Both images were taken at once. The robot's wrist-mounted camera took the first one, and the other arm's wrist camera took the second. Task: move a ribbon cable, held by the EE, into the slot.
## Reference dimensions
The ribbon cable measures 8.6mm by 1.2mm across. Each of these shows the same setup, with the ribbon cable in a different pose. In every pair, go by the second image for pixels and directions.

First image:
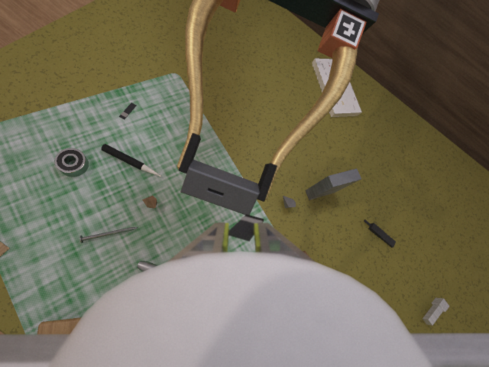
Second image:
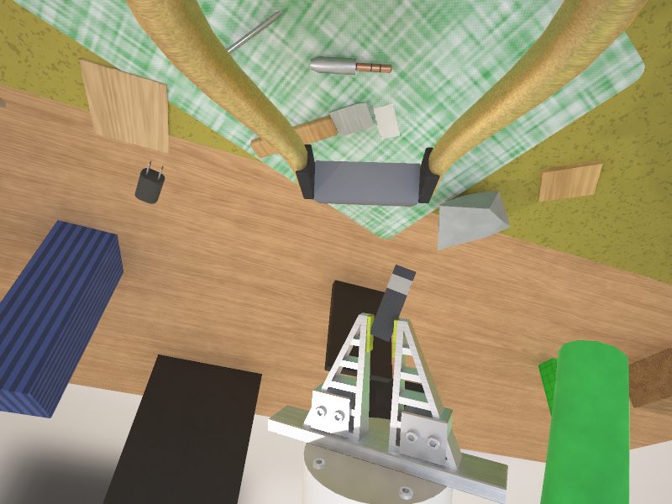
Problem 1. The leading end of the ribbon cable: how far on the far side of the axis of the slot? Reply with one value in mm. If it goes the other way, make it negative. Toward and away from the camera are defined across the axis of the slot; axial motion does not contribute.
-4.7
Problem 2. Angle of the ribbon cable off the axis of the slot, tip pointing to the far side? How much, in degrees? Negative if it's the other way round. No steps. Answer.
9.7
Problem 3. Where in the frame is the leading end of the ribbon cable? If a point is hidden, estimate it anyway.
(405, 268)
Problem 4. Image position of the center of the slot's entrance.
(359, 204)
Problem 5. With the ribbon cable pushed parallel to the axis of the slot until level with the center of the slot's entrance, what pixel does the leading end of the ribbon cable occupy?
(409, 205)

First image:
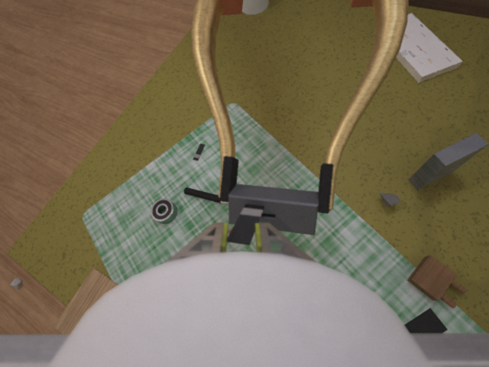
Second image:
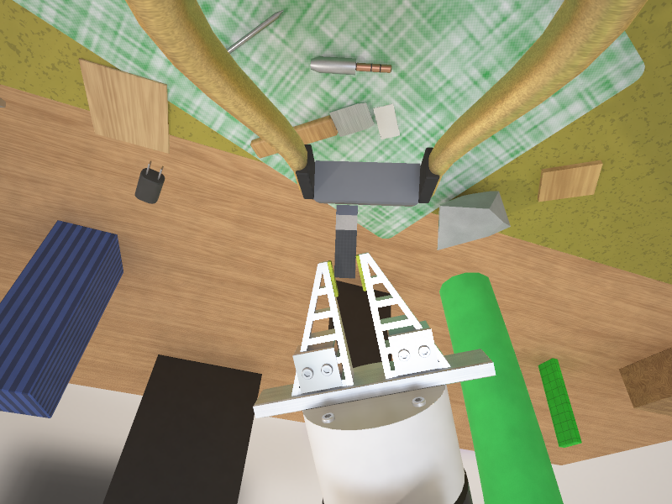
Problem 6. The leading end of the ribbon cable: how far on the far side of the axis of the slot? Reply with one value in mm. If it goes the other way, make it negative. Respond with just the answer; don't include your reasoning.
-4.4
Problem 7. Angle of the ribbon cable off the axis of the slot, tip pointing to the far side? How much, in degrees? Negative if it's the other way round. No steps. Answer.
-1.3
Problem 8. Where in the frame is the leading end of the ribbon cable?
(347, 205)
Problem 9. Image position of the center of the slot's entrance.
(359, 204)
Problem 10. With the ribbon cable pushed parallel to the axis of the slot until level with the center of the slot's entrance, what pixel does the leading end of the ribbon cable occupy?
(347, 203)

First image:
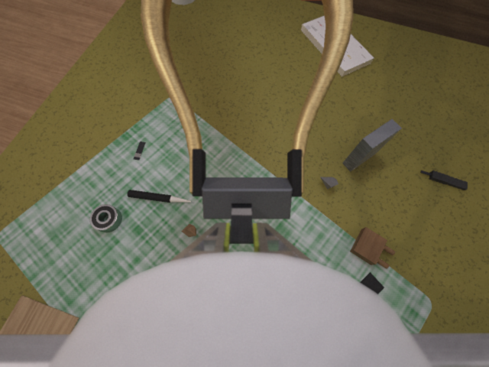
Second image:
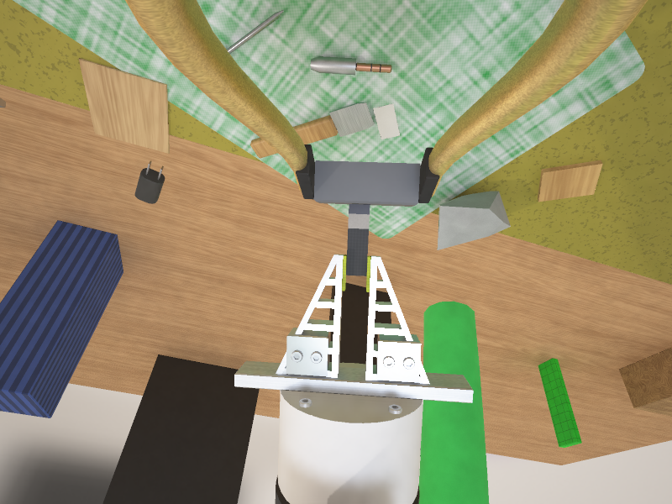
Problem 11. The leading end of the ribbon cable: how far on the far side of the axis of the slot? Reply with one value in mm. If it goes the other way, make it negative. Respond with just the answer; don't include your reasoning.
0.0
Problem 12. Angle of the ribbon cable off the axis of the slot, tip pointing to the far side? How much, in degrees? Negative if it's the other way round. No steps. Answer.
0.0
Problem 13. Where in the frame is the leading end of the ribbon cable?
(359, 204)
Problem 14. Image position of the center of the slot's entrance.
(359, 204)
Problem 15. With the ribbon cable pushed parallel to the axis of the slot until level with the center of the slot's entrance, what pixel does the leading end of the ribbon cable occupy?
(359, 204)

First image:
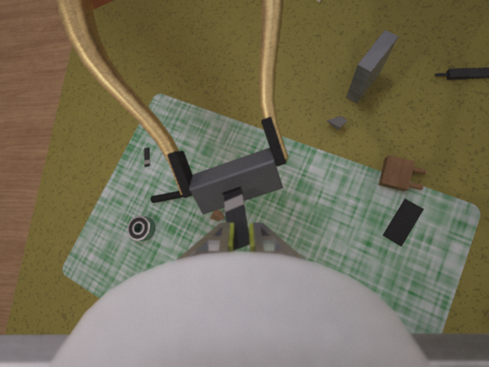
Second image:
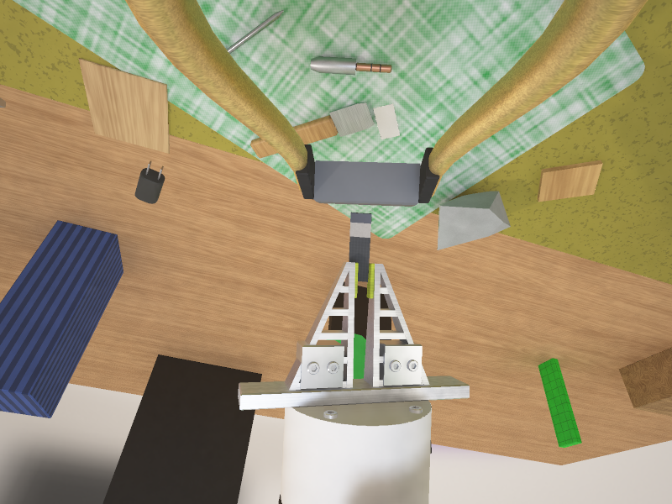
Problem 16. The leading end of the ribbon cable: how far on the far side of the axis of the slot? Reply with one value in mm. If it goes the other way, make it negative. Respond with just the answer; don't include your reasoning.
-1.2
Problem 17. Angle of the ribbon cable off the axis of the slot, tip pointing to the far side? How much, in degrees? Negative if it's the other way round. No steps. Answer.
-12.2
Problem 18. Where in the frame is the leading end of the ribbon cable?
(361, 213)
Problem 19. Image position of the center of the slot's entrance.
(359, 204)
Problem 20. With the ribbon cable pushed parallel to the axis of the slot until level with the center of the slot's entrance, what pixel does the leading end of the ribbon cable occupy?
(361, 204)
